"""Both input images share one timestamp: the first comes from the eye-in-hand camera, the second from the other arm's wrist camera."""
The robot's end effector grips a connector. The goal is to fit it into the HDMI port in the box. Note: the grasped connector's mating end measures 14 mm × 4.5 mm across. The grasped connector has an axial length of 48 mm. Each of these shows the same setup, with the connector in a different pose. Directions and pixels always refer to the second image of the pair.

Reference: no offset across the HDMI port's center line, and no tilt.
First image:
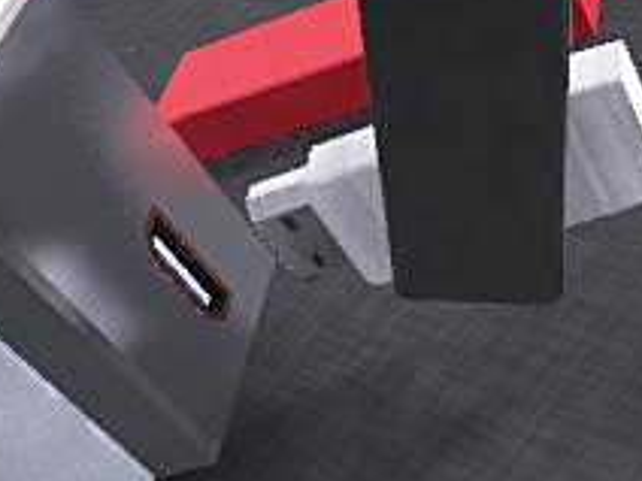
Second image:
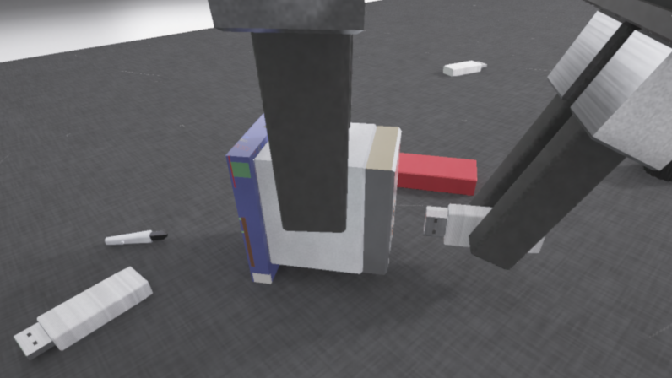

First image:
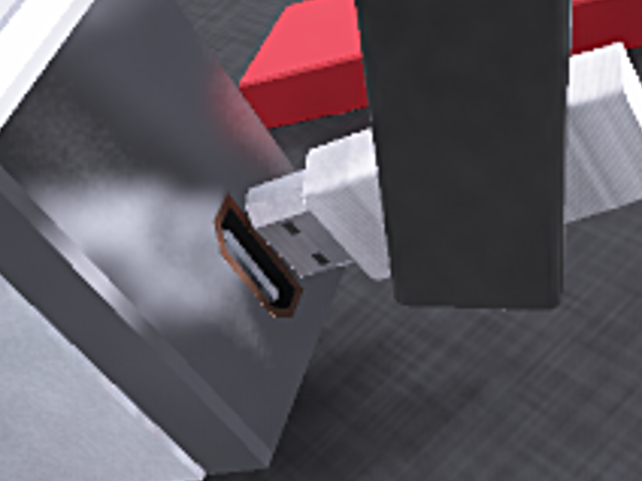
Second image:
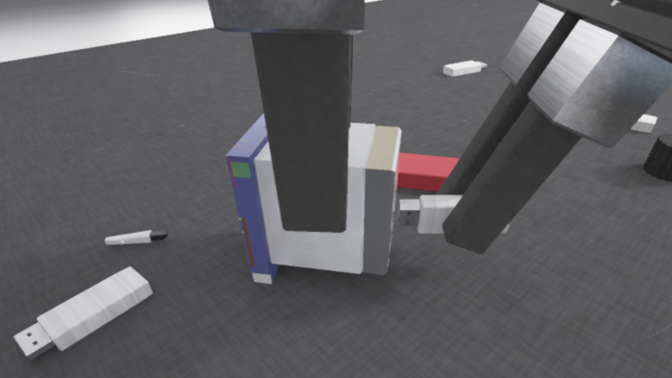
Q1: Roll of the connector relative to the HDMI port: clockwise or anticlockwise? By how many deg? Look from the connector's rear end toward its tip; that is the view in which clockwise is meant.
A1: Anticlockwise, 9 degrees

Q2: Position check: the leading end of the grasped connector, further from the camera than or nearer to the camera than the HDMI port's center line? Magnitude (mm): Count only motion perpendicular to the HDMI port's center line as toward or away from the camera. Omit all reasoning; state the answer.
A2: Further, 2.7 mm

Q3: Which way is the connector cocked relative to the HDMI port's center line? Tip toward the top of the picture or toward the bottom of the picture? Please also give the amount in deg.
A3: Down, 5 degrees
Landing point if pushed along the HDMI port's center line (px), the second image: (393, 214)
